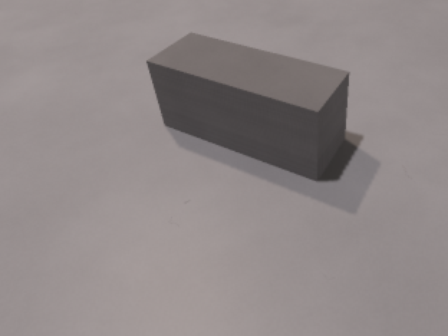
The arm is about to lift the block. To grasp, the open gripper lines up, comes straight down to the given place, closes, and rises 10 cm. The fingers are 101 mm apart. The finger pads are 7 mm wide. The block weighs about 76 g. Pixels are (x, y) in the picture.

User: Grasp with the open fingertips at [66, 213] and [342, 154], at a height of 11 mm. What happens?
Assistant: A finger catches its edge, and pushes it aside.
